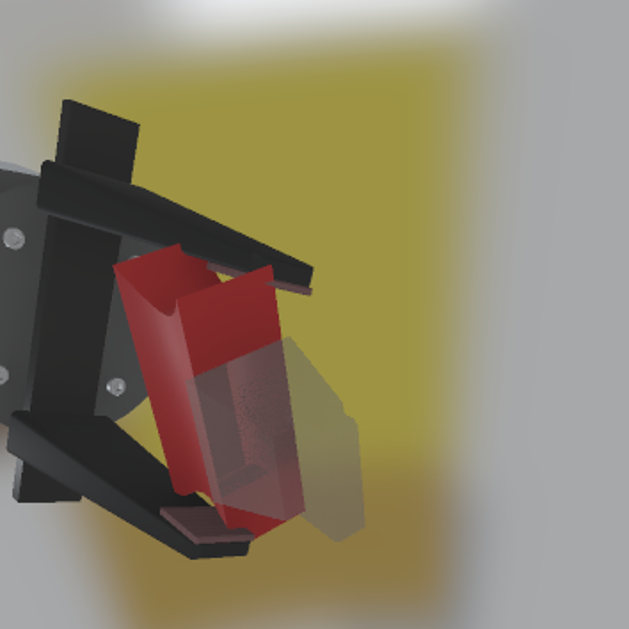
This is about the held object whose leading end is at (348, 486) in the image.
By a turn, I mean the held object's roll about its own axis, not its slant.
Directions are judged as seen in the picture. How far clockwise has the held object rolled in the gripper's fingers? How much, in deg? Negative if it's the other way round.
-28
